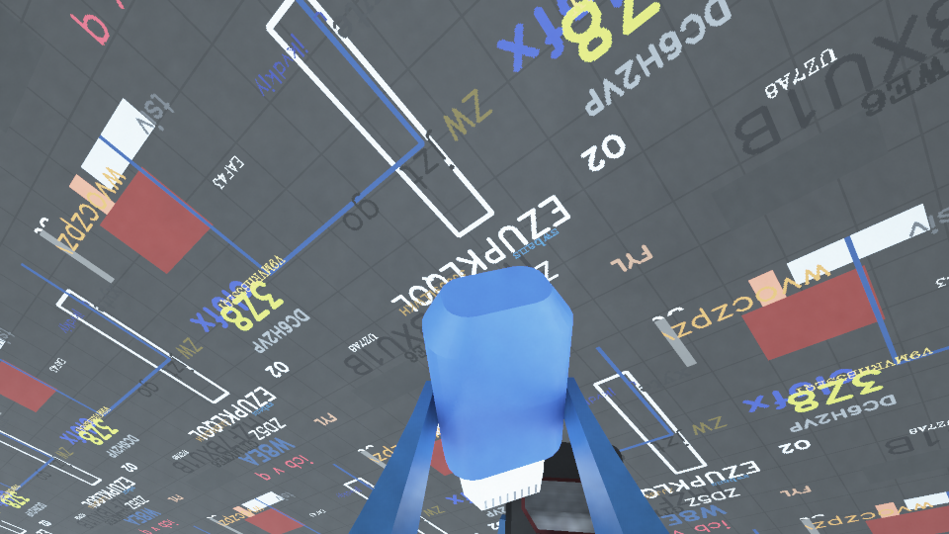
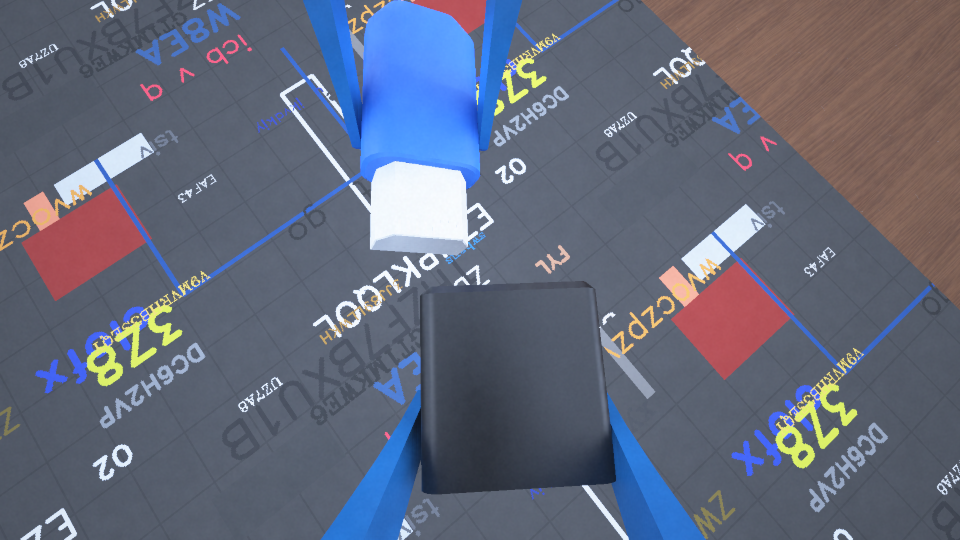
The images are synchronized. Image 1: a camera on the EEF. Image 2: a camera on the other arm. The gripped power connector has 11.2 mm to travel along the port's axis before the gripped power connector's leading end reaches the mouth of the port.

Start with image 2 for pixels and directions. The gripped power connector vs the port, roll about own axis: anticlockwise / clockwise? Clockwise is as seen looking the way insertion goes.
Anticlockwise

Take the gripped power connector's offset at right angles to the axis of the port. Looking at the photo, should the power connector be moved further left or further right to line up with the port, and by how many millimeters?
Further right, 15.6 mm
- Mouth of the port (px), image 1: [565, 505]
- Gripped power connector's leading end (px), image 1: [503, 477]
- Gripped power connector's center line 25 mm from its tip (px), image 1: [500, 411]
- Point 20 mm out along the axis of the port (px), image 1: [571, 459]
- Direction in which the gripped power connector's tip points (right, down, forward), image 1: [0.06, 0.84, 0.54]
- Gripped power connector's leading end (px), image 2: [422, 245]
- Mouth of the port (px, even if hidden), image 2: [497, 294]
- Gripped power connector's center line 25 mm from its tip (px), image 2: [421, 140]
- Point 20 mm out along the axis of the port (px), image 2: [493, 205]
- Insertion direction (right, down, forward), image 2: [0.04, 0.97, -0.24]
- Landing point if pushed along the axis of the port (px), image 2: [422, 297]
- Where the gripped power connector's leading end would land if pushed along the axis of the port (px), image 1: [503, 501]
